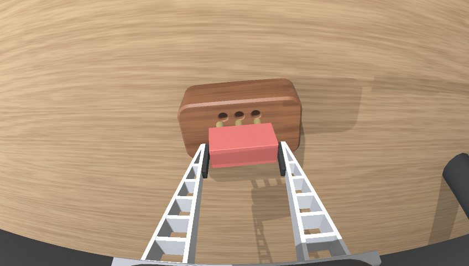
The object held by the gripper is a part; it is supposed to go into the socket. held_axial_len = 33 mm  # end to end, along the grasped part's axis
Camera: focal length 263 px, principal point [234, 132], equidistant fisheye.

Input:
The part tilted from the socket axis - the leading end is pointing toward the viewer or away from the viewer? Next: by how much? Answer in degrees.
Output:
0°

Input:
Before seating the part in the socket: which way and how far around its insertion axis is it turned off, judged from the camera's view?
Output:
clockwise 3°

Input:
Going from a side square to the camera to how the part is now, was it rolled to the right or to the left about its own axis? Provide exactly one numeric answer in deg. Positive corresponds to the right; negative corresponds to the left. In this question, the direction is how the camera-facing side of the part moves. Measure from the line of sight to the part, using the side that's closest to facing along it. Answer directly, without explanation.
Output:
6

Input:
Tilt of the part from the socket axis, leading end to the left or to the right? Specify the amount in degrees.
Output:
Left, 5°

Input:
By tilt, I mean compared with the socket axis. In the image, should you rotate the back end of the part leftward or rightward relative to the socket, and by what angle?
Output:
Leftward, 5°

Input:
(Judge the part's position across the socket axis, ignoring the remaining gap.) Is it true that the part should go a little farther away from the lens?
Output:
Yes

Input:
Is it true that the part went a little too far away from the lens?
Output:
No

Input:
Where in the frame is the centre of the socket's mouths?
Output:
[239, 115]

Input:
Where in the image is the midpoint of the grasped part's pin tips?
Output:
[238, 122]

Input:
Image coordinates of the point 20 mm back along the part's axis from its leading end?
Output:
[241, 142]

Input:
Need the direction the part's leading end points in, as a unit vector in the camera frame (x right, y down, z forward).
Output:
[-0.09, -0.59, 0.81]

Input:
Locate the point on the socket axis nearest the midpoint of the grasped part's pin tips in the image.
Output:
[239, 134]

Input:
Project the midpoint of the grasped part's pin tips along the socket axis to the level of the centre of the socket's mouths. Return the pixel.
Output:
[238, 105]
